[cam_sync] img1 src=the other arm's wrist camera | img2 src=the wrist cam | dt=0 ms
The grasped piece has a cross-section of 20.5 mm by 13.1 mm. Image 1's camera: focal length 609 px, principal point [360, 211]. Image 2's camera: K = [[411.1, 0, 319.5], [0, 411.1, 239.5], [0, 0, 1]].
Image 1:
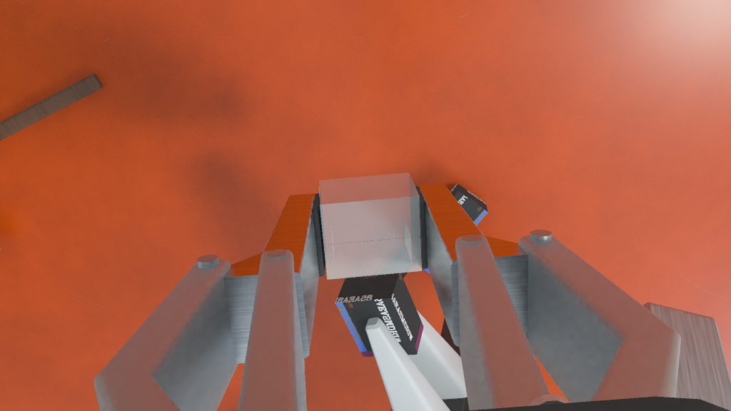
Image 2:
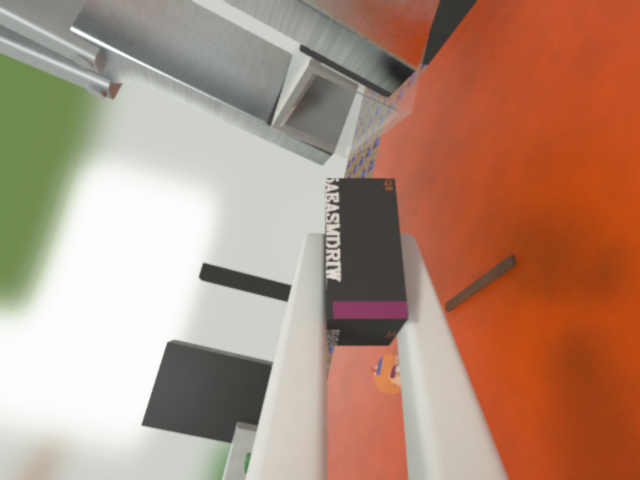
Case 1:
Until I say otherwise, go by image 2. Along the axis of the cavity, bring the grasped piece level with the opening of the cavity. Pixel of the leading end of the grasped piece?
[371, 141]

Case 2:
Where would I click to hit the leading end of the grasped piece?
[356, 206]

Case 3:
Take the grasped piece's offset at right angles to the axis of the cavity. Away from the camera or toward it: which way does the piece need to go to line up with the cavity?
toward

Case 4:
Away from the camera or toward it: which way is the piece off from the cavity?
away

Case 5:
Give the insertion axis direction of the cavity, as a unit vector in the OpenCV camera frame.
[0.24, -0.95, 0.22]

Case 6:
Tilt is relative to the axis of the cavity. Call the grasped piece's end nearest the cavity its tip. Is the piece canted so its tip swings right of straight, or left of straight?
Left

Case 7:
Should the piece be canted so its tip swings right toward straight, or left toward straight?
Right

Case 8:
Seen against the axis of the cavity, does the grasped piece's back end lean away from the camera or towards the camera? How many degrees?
towards, 14.3°

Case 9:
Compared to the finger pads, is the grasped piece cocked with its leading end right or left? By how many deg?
0.0°

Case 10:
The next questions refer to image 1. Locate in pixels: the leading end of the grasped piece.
[367, 286]

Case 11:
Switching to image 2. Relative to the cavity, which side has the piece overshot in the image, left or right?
Right

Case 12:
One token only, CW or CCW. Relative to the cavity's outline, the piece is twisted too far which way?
CCW

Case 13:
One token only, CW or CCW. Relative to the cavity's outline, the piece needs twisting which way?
CW

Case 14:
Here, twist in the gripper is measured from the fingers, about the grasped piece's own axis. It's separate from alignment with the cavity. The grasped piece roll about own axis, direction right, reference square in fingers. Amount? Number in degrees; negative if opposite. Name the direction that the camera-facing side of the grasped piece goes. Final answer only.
0.0

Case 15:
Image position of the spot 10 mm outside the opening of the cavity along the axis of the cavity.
[321, 164]

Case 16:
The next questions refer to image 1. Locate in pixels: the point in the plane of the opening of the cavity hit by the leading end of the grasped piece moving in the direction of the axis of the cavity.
[364, 246]

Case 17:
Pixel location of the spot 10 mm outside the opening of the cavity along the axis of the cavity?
[373, 287]

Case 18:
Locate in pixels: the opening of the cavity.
[371, 259]

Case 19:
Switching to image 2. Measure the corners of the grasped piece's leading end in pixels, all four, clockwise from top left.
[325, 178], [394, 178], [380, 228], [324, 228]

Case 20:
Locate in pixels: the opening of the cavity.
[332, 121]

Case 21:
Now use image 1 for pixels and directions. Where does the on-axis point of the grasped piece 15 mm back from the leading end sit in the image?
[382, 318]

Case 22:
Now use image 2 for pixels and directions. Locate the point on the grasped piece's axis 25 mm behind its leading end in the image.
[361, 322]
